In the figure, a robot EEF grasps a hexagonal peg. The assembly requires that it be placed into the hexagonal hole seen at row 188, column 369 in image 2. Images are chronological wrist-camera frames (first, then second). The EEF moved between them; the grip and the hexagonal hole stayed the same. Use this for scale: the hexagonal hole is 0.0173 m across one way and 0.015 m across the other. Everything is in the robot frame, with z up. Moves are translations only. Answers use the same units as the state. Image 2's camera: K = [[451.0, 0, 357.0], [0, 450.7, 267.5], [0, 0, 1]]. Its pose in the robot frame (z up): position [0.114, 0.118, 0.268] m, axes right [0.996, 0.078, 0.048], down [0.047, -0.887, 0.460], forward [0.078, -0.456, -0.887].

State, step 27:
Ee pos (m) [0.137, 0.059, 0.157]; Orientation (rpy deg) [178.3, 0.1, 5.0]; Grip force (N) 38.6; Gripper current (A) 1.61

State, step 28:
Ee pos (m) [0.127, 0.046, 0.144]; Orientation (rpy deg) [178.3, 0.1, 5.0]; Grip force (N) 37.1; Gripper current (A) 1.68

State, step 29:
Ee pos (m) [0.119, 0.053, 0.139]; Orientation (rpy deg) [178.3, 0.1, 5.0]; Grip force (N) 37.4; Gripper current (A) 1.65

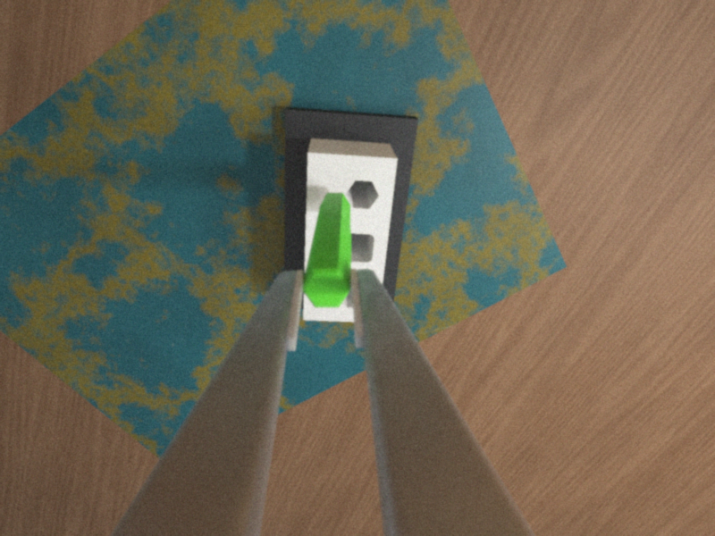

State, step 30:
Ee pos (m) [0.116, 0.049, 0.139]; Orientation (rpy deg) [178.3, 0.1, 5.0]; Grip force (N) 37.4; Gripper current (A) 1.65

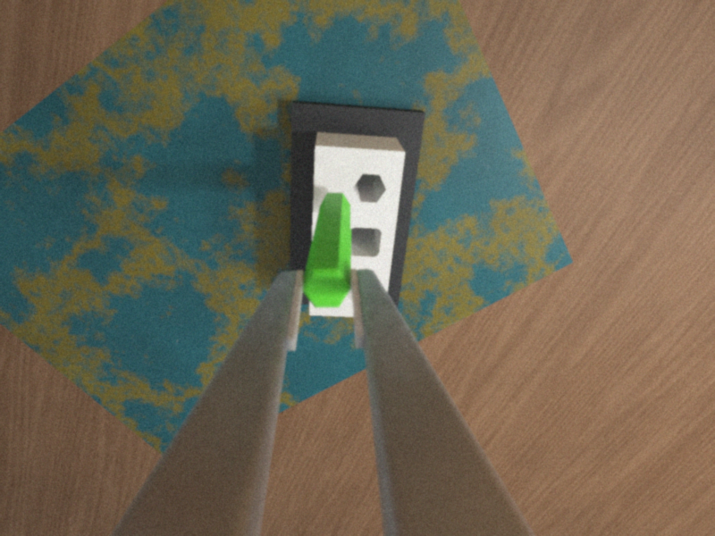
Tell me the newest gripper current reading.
1.65 A

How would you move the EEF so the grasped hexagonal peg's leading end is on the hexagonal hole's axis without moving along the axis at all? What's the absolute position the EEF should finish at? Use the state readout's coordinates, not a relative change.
[0.133, 0.056, 0.139]

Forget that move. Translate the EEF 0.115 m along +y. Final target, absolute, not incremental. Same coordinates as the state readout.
[0.116, 0.164, 0.139]

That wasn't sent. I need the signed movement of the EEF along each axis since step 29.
[-0.003, -0.004, 0.000]
